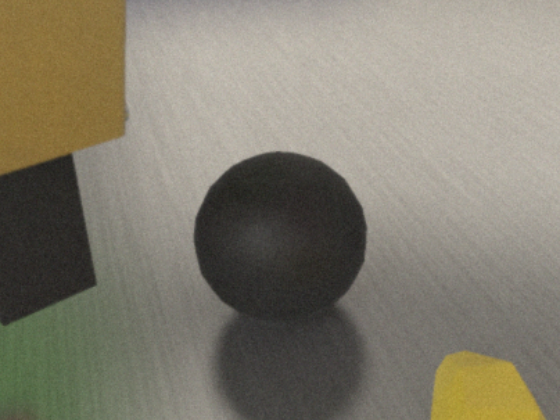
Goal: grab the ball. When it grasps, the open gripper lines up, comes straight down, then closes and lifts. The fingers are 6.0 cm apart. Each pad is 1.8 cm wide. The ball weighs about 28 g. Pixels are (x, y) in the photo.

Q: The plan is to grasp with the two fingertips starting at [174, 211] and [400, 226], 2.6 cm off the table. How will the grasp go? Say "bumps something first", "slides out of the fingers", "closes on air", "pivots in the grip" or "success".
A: success
